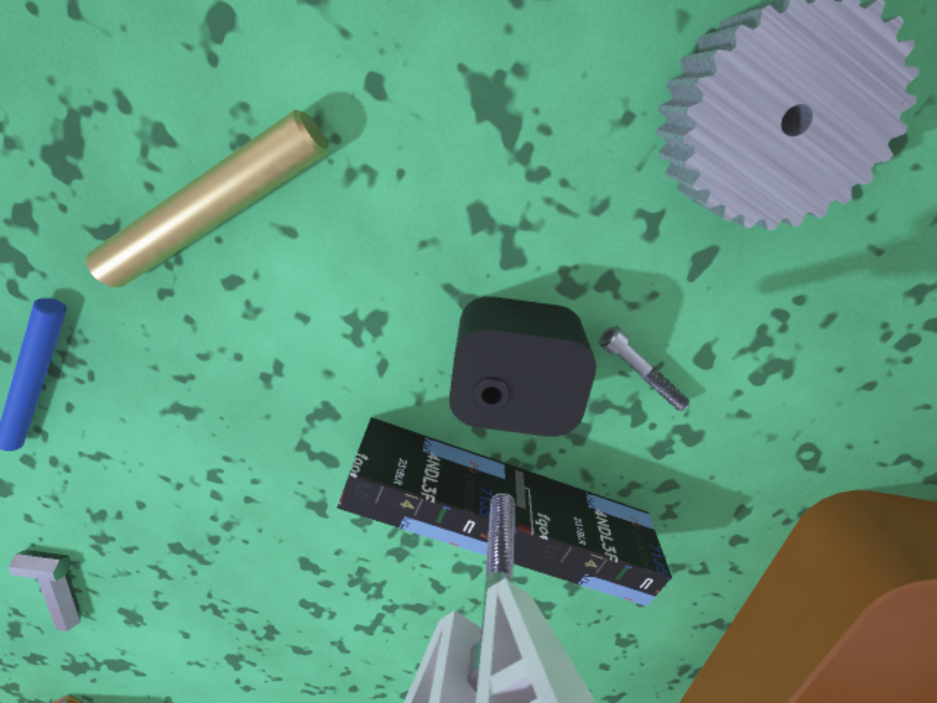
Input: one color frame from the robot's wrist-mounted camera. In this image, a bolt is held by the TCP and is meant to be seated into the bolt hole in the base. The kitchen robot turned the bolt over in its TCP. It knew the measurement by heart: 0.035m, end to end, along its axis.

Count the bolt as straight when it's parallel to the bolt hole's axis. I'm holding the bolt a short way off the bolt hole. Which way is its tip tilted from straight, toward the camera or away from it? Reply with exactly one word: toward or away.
toward
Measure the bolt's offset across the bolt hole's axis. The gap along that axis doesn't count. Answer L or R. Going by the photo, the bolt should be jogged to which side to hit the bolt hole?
L
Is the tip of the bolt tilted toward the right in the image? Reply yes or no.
yes
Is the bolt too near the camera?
No
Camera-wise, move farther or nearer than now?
Nearer
